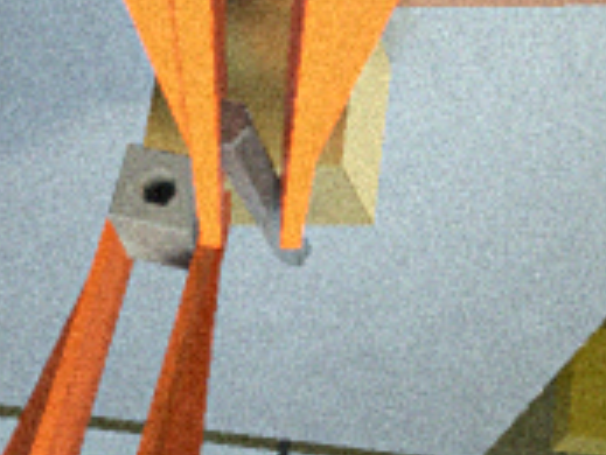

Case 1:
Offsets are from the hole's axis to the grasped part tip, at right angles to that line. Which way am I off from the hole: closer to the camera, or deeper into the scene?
Closer to the camera.
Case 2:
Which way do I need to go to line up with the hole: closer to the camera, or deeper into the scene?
Deeper into the scene.
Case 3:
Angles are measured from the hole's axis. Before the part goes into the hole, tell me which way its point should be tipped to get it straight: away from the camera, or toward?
Toward
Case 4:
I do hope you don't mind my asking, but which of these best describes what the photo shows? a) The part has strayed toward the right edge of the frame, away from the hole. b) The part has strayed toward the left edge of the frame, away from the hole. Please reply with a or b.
a
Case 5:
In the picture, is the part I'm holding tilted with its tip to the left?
No
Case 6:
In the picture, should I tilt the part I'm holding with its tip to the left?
Yes
